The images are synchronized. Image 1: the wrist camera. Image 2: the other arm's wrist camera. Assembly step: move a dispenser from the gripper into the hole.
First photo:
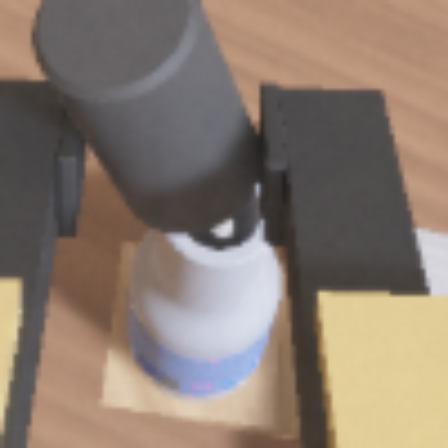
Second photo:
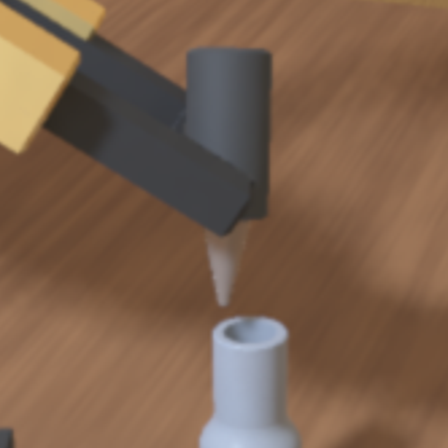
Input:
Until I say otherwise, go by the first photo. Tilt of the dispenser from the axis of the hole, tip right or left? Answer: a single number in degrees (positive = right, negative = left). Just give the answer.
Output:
16

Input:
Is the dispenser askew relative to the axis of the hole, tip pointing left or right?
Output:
Right

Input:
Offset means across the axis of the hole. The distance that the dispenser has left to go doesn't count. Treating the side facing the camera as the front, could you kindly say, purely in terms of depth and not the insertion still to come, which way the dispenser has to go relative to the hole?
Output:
Toward the back
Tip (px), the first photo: (223, 229)
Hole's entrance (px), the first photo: (218, 208)
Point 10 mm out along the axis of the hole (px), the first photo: (224, 181)
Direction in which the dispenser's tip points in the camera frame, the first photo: [0.27, 0.56, 0.78]
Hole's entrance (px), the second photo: (250, 331)
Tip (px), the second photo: (224, 304)
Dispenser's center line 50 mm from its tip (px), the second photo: (229, 82)
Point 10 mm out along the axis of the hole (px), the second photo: (250, 291)
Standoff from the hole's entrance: 6.9 mm
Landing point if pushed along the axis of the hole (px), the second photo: (224, 332)
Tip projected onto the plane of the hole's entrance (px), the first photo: (220, 247)

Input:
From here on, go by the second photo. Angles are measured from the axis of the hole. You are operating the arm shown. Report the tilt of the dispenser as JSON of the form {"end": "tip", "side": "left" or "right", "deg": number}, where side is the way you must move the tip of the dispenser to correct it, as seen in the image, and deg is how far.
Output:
{"end": "tip", "side": "right", "deg": 2}

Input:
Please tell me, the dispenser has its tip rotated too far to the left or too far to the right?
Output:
Too far to the left.
